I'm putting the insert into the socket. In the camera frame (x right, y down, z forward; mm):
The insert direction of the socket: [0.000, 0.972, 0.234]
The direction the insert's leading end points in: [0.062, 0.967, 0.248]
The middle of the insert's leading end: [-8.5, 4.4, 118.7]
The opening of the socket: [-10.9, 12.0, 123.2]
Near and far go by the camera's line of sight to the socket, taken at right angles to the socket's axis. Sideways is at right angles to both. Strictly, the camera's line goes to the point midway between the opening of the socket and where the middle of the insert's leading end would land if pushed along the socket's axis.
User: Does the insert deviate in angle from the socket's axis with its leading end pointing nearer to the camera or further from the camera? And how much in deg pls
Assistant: 1° further
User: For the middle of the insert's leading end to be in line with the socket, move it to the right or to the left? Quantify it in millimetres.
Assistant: 2.2 mm left
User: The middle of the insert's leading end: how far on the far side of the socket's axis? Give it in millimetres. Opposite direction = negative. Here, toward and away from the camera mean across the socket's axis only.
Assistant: -2.8
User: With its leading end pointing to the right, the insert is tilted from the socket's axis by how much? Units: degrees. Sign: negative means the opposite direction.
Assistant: 4
